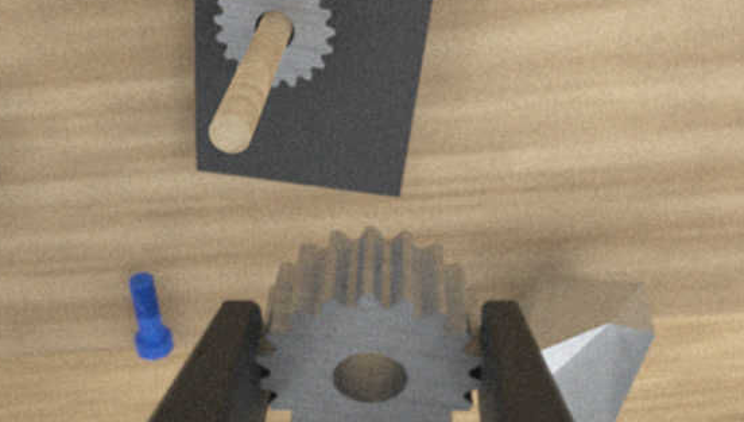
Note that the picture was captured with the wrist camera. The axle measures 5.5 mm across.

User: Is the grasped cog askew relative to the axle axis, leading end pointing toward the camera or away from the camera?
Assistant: Toward
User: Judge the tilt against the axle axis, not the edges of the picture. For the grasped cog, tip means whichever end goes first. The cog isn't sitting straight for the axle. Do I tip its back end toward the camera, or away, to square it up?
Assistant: Toward
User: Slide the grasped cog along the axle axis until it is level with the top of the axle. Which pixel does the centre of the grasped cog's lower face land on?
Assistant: [382, 161]
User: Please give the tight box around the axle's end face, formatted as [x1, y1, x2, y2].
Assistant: [215, 127, 240, 149]
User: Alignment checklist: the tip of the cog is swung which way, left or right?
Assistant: left
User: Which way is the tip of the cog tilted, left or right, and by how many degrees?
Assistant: Left, 1.9 degrees
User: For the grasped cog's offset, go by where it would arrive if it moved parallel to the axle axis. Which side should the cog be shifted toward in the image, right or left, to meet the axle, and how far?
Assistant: Left, 20.6 mm
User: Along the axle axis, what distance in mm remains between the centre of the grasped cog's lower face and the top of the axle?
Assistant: 31.6 mm
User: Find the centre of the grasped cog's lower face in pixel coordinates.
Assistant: [373, 308]
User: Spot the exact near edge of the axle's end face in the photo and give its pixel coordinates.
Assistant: [230, 127]
